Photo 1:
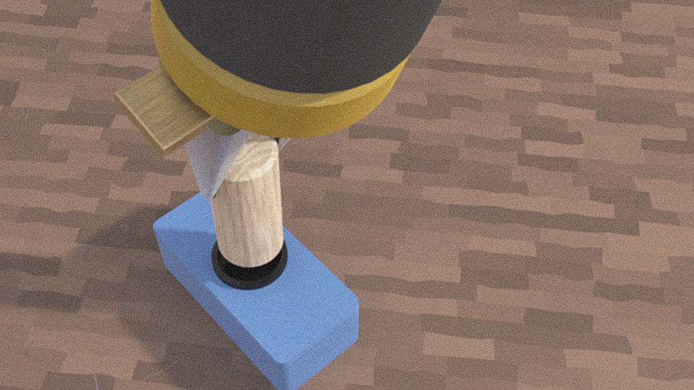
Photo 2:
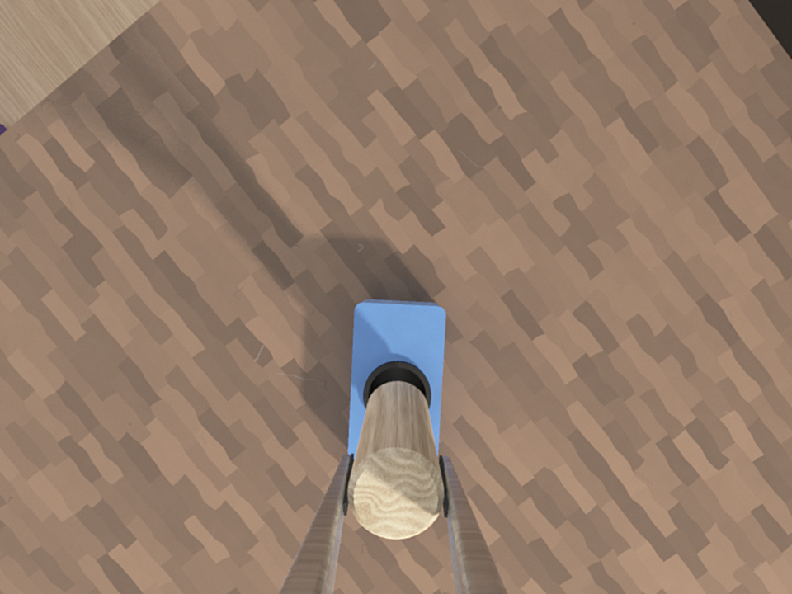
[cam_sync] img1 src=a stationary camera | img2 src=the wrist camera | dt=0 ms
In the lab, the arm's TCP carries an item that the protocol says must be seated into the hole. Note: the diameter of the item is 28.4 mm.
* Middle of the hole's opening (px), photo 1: (249, 253)
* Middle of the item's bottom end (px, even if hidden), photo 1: (250, 241)
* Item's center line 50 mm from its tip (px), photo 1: (242, 172)
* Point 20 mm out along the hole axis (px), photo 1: (245, 228)
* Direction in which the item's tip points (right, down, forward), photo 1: [-0.03, 0.58, 0.81]
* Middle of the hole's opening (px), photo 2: (397, 396)
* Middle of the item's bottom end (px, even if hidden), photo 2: (397, 409)
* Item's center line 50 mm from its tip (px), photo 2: (396, 469)
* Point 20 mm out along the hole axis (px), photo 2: (396, 410)
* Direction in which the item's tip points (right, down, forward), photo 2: [0.01, -0.09, 1.00]
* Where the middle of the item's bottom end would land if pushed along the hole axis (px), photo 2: (397, 401)
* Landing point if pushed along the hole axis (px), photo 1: (253, 256)

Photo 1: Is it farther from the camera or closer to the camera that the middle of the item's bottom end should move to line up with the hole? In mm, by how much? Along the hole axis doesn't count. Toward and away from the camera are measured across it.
Farther, 1.9 mm

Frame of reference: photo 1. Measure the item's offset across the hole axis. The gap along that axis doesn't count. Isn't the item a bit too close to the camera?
Yes

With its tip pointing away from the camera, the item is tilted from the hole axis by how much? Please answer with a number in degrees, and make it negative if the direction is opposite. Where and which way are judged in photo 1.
2

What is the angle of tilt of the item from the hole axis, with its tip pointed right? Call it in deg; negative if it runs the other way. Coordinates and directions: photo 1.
-1

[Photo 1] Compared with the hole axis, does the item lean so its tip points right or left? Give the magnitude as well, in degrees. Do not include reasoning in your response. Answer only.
Left, 1 degree
